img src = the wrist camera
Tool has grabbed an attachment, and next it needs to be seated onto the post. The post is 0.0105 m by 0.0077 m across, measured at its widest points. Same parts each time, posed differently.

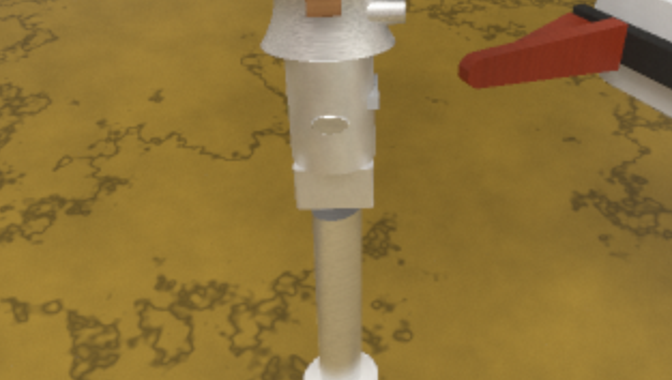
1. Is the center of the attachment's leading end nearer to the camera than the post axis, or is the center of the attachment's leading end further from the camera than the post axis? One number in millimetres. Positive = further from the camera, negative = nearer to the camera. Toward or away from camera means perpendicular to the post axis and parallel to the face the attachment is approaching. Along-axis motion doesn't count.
0.2
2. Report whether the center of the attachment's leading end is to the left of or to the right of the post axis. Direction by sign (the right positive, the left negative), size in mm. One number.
-0.1
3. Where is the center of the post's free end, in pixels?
[336, 206]
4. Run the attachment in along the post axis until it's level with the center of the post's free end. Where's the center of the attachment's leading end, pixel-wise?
[336, 206]

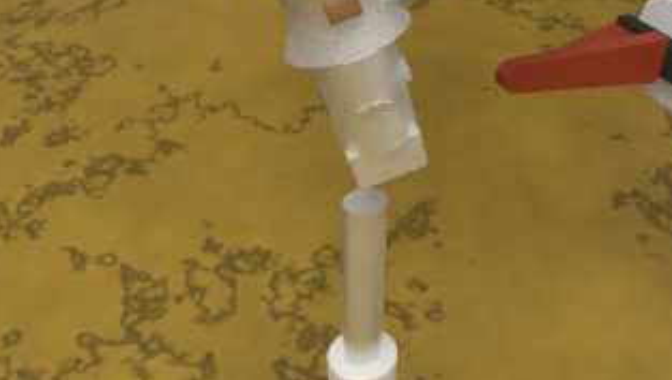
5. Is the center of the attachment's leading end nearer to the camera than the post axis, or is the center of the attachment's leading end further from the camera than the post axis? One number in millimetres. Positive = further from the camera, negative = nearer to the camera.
-1.2
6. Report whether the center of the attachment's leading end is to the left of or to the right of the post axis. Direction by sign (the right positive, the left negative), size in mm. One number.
4.1
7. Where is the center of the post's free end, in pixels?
[365, 200]
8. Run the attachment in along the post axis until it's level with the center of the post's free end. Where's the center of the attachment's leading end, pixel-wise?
[383, 205]

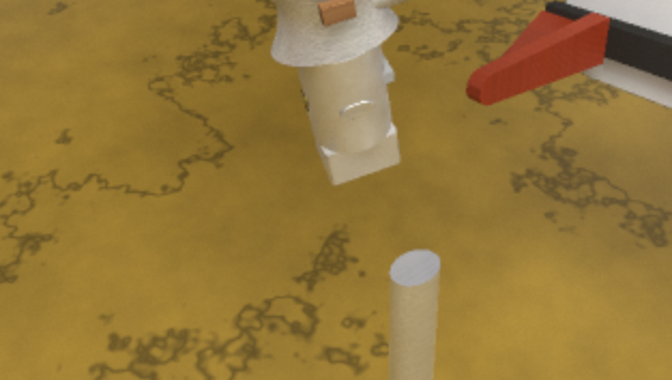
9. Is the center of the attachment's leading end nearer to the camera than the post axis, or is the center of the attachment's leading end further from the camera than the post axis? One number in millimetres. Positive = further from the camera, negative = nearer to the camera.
25.6
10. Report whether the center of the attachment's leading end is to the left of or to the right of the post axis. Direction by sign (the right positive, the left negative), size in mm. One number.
-11.5
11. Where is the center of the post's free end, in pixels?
[415, 267]
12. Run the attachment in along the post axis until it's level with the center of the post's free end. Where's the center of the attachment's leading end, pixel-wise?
[358, 173]
